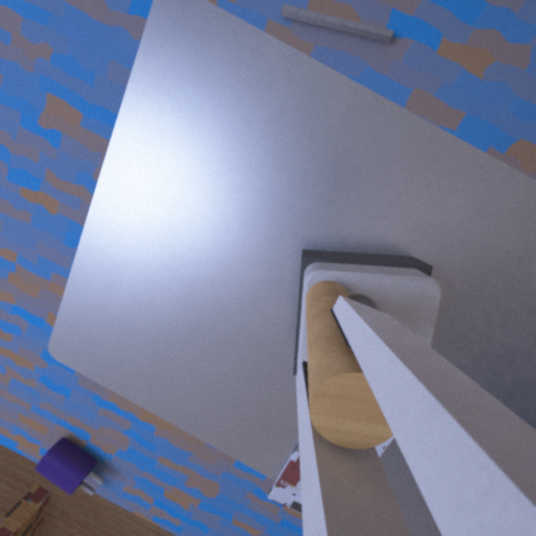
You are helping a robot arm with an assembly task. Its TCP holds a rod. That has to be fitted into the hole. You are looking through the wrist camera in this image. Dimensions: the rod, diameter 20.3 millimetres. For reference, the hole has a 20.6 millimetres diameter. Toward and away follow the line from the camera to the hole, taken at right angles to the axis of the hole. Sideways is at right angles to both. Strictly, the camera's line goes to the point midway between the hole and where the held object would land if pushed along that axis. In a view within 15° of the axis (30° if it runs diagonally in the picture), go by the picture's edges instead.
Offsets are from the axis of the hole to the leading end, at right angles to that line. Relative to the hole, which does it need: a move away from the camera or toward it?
away
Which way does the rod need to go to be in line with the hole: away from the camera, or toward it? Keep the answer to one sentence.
It needs to go away from the camera.
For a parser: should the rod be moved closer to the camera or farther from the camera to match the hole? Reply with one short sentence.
It should be moved farther from the camera.
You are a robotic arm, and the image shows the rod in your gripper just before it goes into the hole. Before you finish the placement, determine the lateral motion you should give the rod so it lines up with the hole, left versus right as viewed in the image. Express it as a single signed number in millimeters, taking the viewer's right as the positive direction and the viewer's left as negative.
+11 mm
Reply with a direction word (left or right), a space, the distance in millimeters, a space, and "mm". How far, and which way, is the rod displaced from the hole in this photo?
left 11 mm
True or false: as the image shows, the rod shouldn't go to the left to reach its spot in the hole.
True
